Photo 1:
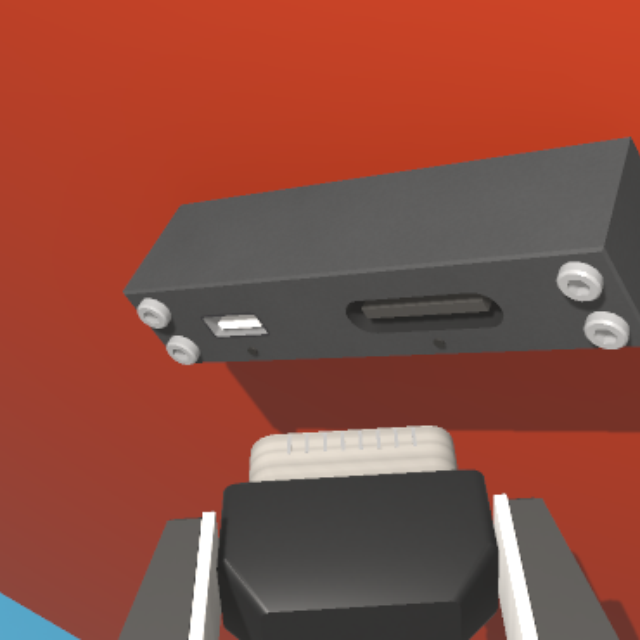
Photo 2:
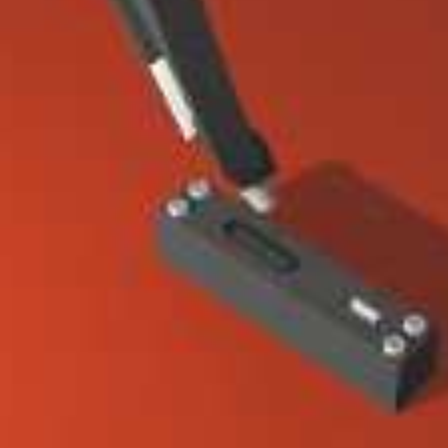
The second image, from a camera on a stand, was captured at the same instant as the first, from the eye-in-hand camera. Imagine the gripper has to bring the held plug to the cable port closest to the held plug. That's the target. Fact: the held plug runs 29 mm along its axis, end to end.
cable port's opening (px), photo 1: (421, 314)
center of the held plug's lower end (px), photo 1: (352, 449)
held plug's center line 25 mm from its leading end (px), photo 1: (360, 605)
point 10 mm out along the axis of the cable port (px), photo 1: (401, 363)
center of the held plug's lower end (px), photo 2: (256, 192)
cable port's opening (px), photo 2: (261, 245)
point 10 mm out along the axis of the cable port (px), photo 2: (261, 224)
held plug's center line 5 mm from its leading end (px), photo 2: (249, 178)
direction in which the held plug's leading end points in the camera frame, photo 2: [0.37, 0.81, 0.46]
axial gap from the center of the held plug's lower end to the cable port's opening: 27.4 mm
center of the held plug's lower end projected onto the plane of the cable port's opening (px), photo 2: (256, 251)
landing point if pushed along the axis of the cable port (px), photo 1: (412, 302)
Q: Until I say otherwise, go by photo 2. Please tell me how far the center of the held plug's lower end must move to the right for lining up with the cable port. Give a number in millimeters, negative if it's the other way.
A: 1.6
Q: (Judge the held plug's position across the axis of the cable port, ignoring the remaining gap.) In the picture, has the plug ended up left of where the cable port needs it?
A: Yes
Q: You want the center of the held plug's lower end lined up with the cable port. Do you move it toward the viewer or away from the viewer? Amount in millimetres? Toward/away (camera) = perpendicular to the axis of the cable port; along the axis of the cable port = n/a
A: away, 2.4 mm
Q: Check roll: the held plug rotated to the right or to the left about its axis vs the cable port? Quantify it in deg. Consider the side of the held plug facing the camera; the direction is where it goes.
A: left, 25°
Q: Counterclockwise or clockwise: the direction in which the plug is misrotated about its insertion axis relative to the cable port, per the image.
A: clockwise
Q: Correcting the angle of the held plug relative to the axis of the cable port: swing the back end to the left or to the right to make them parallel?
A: right
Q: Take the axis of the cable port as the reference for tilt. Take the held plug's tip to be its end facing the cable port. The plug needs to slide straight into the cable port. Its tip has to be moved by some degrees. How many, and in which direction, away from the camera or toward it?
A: 17 degrees, away from the camera.
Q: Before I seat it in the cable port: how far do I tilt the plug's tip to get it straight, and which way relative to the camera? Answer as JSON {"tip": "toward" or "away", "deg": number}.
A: {"tip": "away", "deg": 17}
